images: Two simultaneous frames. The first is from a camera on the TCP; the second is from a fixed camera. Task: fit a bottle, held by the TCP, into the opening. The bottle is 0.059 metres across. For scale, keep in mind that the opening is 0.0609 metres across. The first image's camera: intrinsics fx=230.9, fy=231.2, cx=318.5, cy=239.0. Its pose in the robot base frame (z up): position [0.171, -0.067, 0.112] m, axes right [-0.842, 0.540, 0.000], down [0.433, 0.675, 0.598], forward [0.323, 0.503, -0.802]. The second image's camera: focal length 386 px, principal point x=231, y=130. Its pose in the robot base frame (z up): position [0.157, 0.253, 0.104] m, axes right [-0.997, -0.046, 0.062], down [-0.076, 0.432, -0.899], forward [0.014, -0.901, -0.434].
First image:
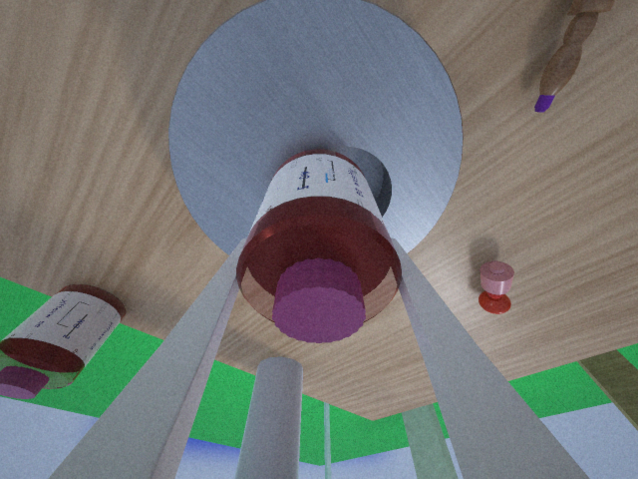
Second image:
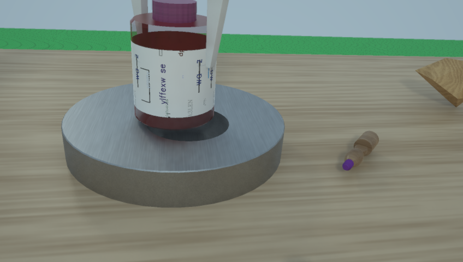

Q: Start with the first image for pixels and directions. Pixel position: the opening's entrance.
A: x=341, y=198

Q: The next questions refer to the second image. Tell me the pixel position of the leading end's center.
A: x=174, y=114

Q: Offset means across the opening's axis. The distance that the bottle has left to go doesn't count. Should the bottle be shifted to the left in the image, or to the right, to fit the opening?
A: It should be shifted to the right.

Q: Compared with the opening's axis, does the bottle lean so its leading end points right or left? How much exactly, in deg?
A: 0°

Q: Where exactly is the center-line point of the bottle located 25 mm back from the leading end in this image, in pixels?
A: x=174, y=83

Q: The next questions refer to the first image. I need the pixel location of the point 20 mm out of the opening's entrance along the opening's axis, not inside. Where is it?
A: x=344, y=215

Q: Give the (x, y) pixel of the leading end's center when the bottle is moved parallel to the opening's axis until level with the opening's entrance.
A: x=318, y=197

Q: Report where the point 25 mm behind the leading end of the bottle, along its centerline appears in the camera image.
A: x=318, y=221

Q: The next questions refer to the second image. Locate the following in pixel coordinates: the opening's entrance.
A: x=188, y=122

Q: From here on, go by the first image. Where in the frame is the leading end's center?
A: x=318, y=198

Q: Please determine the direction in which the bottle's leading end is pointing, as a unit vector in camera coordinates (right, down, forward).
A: [0.00, -0.60, 0.80]

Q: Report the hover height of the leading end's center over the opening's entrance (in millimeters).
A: 2

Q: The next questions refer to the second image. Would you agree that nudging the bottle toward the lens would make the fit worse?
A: No

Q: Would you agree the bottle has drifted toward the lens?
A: No

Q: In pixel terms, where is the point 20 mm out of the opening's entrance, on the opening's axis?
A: x=188, y=96

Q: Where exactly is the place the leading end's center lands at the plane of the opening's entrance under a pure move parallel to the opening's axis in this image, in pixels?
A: x=174, y=116

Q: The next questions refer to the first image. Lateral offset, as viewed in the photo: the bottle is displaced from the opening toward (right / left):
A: Left

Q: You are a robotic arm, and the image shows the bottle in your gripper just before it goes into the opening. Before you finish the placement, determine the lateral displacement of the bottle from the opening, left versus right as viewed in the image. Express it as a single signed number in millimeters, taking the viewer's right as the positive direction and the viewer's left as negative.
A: -13 mm

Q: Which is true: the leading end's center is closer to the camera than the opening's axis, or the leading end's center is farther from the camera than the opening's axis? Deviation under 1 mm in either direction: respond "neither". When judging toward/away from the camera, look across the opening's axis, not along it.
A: closer

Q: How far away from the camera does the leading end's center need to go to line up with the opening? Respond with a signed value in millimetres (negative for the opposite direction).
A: 2
